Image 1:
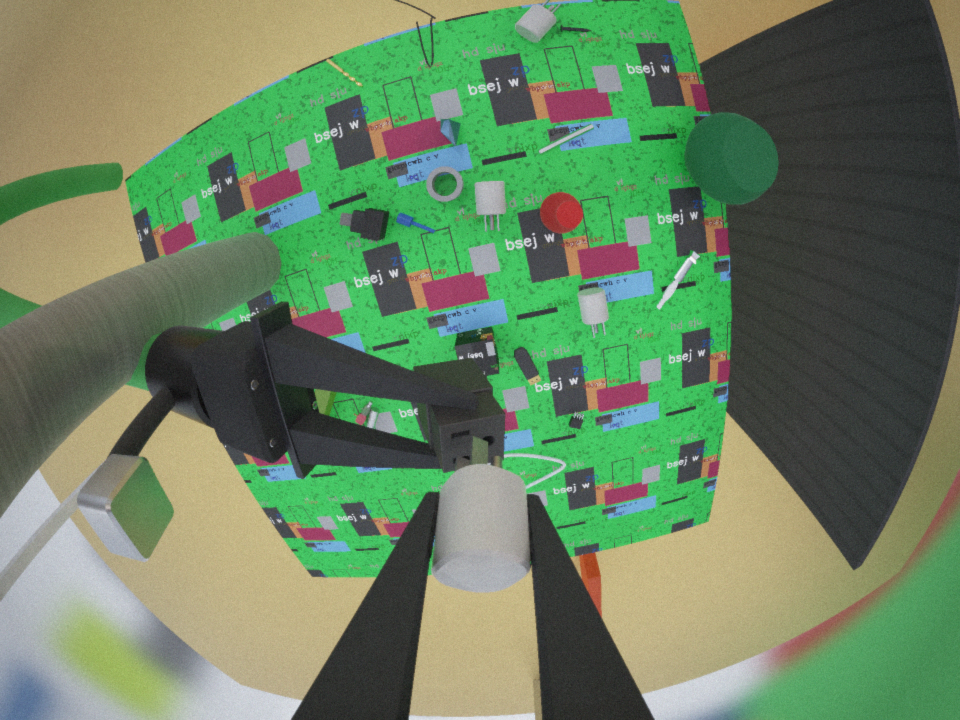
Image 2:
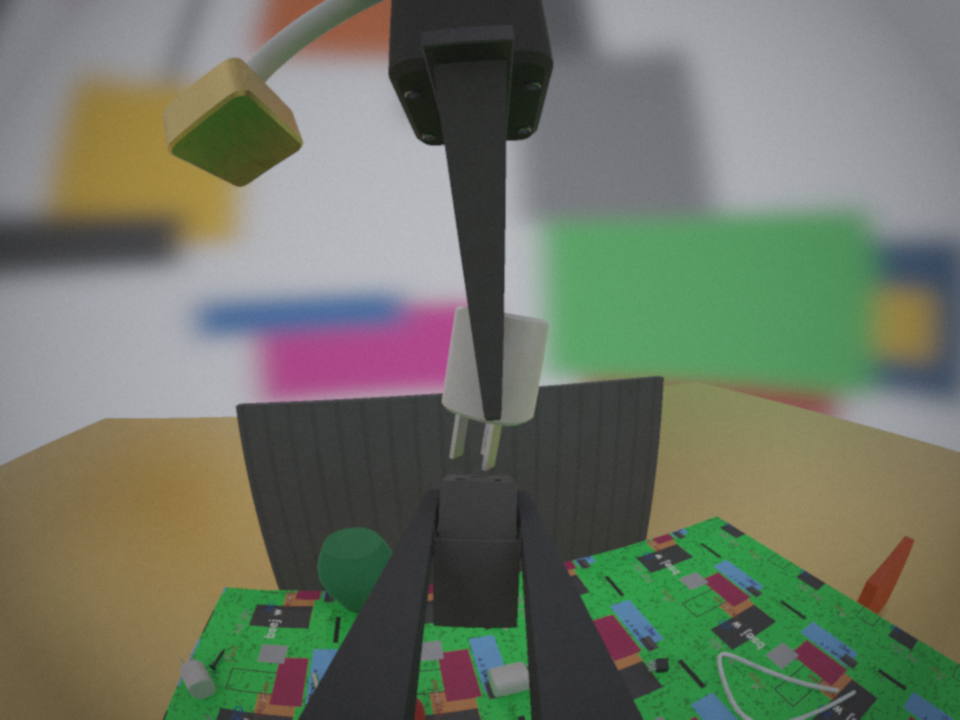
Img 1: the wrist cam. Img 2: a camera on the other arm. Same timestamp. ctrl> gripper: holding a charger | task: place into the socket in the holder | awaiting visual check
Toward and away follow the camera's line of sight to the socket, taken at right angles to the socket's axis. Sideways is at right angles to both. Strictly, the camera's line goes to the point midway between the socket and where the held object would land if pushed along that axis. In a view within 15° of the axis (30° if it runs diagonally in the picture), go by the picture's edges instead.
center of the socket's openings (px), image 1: (473, 444)
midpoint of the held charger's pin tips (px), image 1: (483, 453)
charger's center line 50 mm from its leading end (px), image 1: (480, 572)
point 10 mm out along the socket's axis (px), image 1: (481, 460)
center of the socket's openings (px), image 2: (478, 478)
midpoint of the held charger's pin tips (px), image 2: (479, 459)
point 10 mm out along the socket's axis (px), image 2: (479, 449)
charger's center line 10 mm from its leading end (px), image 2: (483, 432)
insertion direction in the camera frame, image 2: [-0.02, 0.98, -0.22]
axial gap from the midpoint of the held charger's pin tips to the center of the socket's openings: 6.6 mm
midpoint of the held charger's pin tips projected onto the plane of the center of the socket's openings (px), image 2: (478, 477)
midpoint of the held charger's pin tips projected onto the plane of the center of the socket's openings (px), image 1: (478, 443)
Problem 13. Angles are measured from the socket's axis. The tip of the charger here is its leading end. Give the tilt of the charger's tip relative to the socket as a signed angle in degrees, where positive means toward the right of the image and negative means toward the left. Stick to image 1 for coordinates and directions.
+21°
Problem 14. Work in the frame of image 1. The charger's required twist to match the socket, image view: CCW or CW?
CCW
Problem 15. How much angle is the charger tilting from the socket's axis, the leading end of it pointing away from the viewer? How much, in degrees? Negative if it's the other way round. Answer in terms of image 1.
-1
